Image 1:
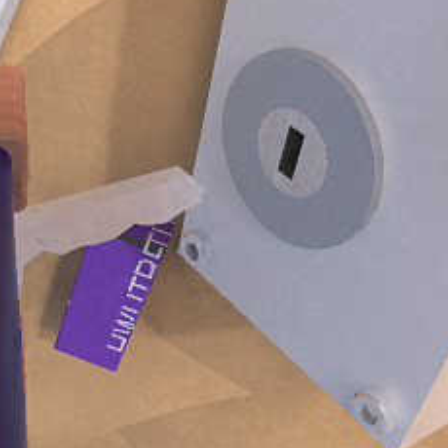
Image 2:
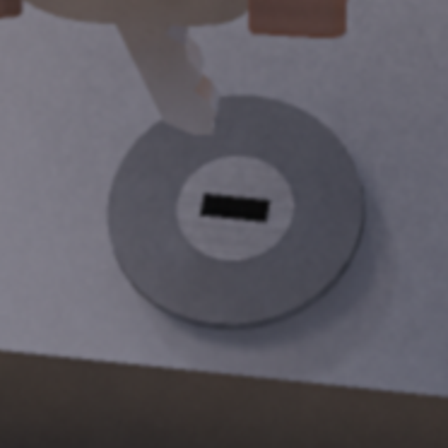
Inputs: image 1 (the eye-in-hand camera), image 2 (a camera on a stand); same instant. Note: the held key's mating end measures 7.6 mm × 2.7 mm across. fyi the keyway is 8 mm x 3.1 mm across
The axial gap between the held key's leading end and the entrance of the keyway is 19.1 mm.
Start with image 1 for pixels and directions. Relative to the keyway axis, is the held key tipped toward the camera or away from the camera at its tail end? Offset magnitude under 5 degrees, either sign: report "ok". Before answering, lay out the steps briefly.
If it were straight, the held key would be seen about 55° from end-on
It's seen about 52° from end-on
Its tail end leans 55 - 52 = 3° toward the camera, so its tip points away from the camera
Answer: ok
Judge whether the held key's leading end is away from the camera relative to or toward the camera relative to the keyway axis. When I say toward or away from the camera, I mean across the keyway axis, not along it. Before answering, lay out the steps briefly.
Image 1: tip at [196, 189], keyway at [290, 153]
Image 2: tip at [204, 124], keyway at [235, 208]
Let g be the gap along the axis, d the offset away from image 1's camera, and s the offset downward in image 1
s ≈ 0.1 mm
In image 1 it looks 13.1 mm out along the axis: 0.74 g + 0.67 d = 13.1
In image 2 it looks 10.1 mm out along the axis: 0.45 g - 0.82 d + 0.34 s = 10.1
Solving: g = 19.3 mm, d = -1.7 mm
Answer: Toward
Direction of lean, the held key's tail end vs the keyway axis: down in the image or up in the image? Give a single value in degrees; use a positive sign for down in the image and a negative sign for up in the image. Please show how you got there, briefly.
Tip at [196, 189]
20 mm back along its center line: [72, 226]
If it were straight, that would be at [72, 237]
The difference has a component of 10.1 px up in the image
At about 8.05 px/mm, that's 10.1 / 8.05 = 1.3 mm
Its tail end leans asin(1.3 / 20) = 4° that way, so its tip points down in the image
Answer: -4
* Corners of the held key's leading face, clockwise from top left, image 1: [191, 177], [204, 187], [201, 202], [188, 191]
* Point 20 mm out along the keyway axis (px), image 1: [184, 193]
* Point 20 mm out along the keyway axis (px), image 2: [211, 131]
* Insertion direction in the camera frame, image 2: [-0.05, 0.36, 0.93]
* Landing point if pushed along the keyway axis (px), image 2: [226, 197]
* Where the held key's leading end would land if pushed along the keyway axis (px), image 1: [298, 150]
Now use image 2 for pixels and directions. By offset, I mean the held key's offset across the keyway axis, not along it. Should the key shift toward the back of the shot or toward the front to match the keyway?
Toward the front
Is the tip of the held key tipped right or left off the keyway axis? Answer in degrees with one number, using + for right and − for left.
4
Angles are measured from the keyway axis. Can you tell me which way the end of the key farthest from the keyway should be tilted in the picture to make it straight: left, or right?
Right
